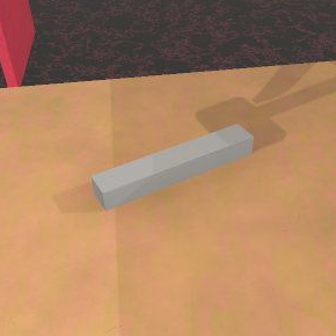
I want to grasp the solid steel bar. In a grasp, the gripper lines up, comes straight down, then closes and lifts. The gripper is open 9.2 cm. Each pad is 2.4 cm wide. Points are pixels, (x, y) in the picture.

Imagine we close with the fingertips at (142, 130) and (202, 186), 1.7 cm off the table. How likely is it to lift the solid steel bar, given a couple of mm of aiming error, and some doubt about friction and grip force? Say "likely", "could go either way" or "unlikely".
could go either way
